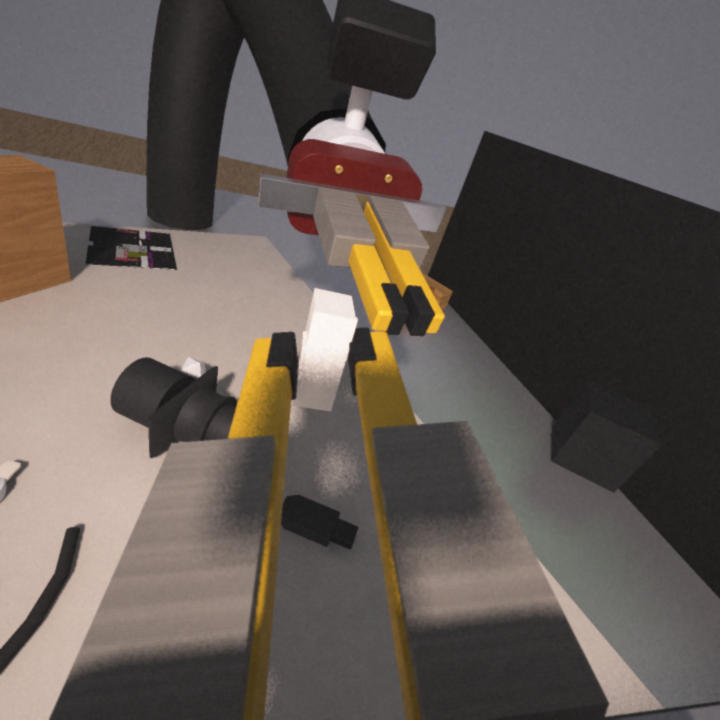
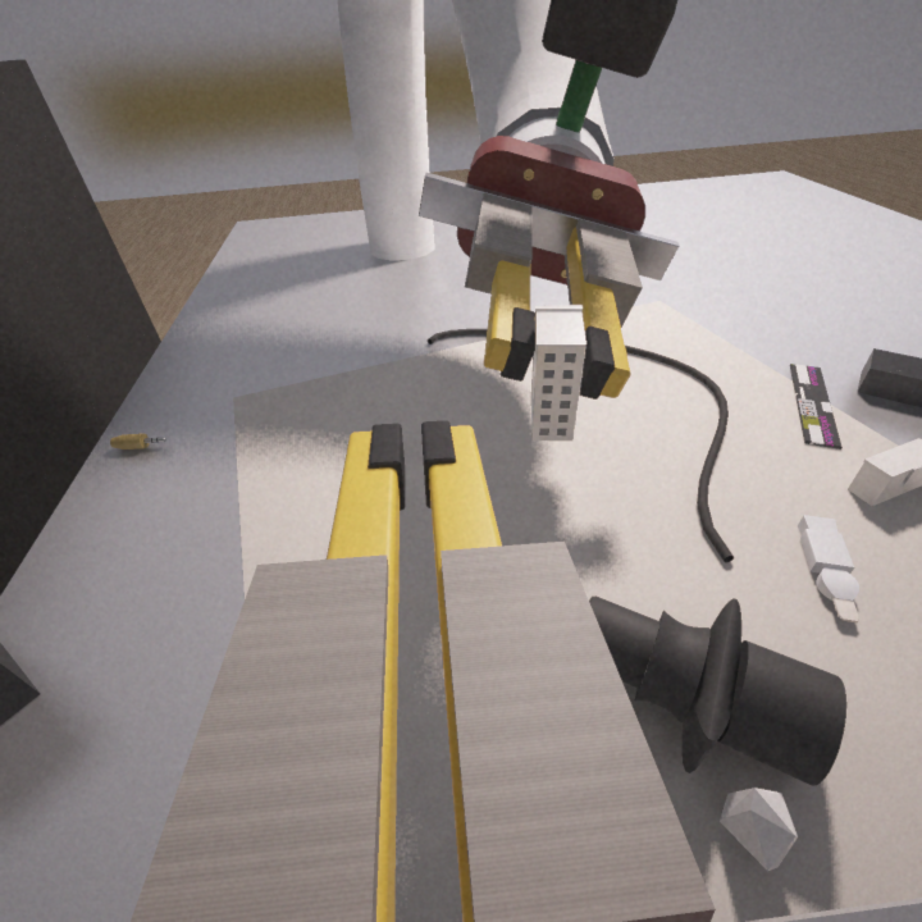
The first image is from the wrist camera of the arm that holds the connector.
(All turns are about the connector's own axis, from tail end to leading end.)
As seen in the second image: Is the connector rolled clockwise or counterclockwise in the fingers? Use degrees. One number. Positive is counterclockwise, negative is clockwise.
15.9

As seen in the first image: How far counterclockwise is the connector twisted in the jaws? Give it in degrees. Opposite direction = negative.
-15.9
